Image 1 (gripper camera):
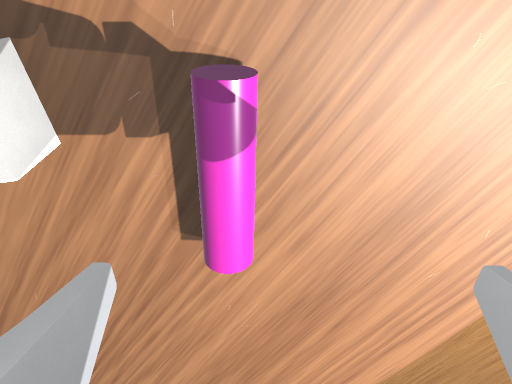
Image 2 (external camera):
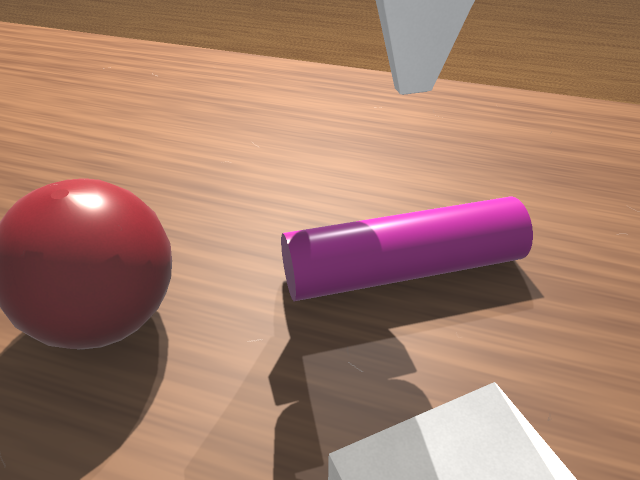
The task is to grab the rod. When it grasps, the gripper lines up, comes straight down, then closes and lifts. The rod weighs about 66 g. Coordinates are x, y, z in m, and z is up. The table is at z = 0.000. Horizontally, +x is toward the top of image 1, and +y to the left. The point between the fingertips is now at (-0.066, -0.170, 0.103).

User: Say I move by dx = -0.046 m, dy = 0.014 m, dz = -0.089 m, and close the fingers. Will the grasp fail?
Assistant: No

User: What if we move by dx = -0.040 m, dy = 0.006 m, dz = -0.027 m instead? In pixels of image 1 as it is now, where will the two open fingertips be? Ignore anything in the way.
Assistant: (143, 297) and (395, 299)

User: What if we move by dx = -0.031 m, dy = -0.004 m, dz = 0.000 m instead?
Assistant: (147, 342) and (460, 345)

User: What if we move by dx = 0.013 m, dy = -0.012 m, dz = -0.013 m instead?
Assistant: (159, 209) and (508, 211)

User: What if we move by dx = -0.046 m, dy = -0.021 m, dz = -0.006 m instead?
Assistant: (205, 353) and (486, 356)

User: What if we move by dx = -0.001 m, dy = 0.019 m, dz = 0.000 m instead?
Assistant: (47, 275) and (408, 278)

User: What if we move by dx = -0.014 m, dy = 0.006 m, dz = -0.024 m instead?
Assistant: (130, 254) and (413, 256)
